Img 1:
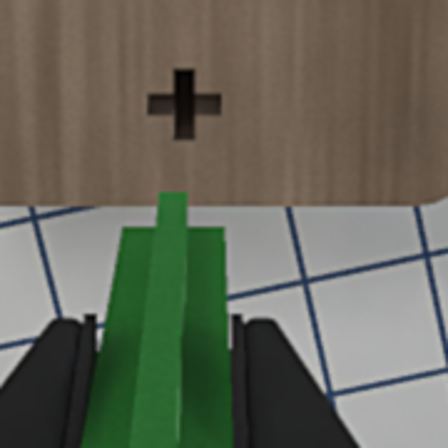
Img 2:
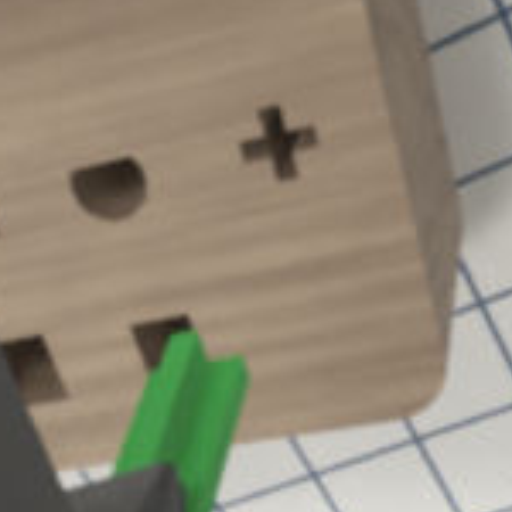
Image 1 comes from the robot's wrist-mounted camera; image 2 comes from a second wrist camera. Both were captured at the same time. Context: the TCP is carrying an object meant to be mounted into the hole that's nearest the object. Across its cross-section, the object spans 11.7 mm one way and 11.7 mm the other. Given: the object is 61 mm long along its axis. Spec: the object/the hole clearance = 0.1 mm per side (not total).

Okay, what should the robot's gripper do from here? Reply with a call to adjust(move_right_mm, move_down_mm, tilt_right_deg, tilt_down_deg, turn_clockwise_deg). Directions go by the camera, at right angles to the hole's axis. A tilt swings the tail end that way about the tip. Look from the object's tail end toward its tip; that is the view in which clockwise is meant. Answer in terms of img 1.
adjust(0.0, -0.1, 0, 0, 0)
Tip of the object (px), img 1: x=173, y=239
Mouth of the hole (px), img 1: x=183, y=104
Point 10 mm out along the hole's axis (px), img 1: x=182, y=120
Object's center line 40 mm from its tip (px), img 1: x=161, y=403
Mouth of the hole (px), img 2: x=278, y=144
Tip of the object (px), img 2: x=200, y=372
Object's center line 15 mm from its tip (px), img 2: x=175, y=446
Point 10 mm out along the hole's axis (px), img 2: x=268, y=174
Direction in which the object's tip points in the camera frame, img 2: [0.21, -0.67, 0.71]
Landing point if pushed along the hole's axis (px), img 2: x=279, y=144
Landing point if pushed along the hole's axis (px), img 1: x=183, y=105
